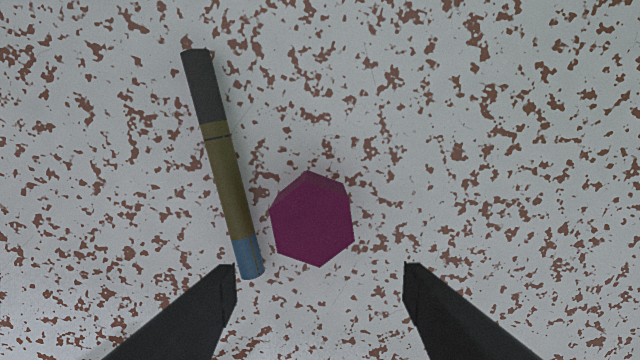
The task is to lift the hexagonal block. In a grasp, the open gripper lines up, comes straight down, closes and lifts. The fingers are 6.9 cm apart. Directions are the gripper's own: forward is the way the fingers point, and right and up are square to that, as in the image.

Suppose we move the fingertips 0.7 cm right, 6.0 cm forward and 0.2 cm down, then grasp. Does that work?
Yes.

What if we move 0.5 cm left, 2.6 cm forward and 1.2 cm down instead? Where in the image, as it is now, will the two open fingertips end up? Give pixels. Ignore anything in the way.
[242, 275] and [377, 274]

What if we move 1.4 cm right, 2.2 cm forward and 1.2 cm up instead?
[276, 233] and [419, 232]
